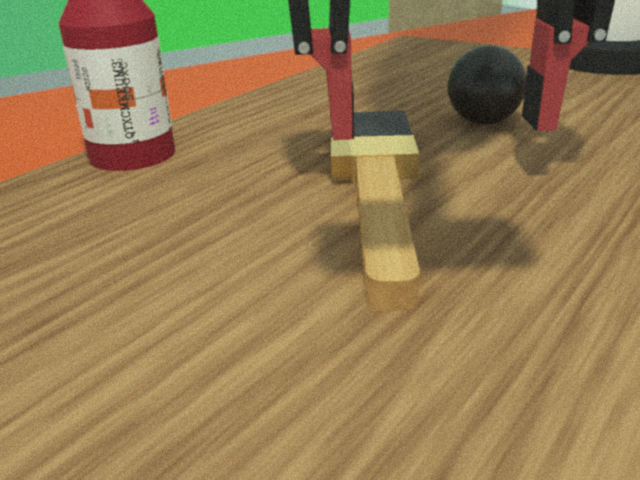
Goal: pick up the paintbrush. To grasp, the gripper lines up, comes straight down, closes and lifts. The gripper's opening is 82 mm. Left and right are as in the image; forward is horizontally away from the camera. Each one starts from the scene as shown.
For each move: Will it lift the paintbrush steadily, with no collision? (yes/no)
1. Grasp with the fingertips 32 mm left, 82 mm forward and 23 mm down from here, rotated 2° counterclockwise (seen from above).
no
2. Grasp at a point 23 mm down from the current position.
no
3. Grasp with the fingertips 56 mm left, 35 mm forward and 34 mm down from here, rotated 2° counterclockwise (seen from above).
no
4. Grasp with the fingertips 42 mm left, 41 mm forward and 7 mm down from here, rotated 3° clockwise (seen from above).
no
